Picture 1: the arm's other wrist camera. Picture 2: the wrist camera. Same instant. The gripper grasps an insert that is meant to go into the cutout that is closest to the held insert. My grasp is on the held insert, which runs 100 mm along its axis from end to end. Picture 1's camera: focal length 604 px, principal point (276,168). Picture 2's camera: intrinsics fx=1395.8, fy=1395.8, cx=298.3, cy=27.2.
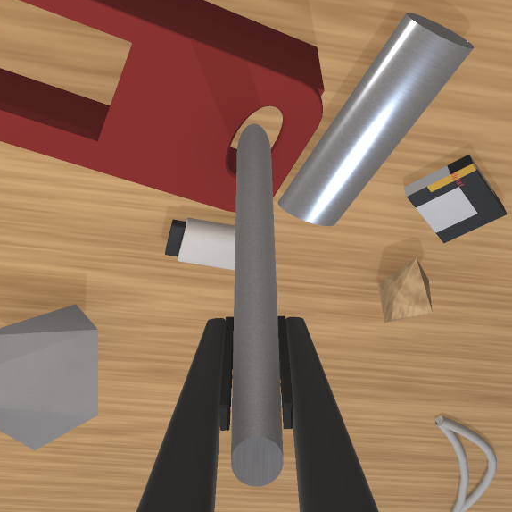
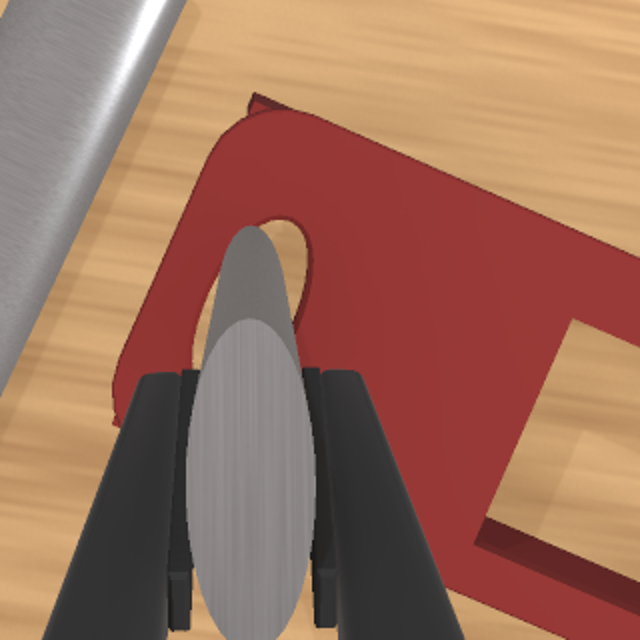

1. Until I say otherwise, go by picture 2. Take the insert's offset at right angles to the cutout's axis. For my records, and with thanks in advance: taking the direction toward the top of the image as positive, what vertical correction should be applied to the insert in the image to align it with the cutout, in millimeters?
-0.7 mm

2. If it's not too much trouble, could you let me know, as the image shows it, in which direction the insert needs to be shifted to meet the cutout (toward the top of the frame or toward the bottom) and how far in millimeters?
Toward the bottom of the frame, 0.7 mm

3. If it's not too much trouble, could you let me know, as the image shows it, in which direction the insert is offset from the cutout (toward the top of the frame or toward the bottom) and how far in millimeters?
Toward the top of the frame, 0.7 mm

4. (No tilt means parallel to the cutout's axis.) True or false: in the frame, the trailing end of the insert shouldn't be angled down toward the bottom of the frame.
False

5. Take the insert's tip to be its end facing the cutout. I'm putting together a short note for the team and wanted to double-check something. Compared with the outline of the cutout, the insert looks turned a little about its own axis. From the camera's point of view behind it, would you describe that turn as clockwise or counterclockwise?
Counterclockwise

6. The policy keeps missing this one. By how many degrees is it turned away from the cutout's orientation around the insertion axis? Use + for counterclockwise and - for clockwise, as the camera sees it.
24°
